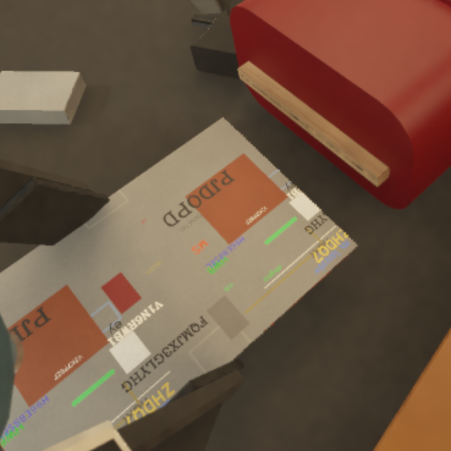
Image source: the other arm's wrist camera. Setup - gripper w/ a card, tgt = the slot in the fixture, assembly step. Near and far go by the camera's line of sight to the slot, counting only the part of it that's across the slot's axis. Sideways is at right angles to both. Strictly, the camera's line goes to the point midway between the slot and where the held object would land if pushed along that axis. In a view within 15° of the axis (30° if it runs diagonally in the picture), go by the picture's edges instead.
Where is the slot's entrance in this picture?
[302, 123]

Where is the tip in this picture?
[286, 177]

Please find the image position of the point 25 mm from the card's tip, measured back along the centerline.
[212, 236]

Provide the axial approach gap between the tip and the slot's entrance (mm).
14.5 mm

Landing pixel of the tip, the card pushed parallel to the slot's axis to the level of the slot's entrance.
[324, 146]

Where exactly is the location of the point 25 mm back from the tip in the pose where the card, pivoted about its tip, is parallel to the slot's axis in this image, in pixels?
[213, 236]

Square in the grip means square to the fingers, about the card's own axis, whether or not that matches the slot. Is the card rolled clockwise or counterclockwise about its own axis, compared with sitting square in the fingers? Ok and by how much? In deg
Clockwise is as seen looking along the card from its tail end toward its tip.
Counterclockwise, 9°

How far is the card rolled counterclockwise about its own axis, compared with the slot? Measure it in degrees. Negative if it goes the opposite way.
-6

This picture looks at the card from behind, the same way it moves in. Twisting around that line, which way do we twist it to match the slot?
Counterclockwise.

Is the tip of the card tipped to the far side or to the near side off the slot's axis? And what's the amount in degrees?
0°

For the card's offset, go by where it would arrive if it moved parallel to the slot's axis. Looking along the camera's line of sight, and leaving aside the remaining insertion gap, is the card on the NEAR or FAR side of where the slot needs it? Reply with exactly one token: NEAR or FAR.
NEAR

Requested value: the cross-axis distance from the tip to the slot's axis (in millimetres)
9.2 mm
